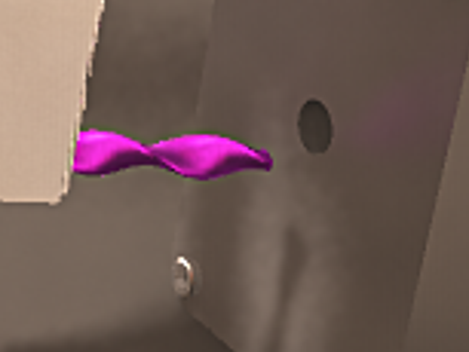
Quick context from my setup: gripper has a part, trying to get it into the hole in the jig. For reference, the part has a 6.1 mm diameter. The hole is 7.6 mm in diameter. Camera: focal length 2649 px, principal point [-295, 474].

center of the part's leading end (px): [264, 159]
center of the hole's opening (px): [314, 127]
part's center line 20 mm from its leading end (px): [121, 154]
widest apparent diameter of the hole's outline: 57 px
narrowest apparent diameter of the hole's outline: 34 px
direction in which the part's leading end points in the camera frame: [0.99, 0.02, 0.16]
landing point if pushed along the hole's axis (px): [306, 153]
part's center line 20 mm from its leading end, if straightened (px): [137, 180]
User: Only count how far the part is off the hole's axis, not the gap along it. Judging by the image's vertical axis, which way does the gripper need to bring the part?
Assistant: Up
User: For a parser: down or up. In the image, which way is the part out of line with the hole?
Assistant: down
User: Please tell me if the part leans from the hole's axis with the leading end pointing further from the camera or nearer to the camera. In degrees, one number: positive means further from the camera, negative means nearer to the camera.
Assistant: -13.2
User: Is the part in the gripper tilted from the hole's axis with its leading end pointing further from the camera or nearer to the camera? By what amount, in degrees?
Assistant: nearer, 13.2 degrees
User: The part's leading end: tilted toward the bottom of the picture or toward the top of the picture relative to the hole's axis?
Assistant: down
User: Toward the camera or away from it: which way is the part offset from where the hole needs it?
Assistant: Away
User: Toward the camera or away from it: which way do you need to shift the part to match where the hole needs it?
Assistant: Toward
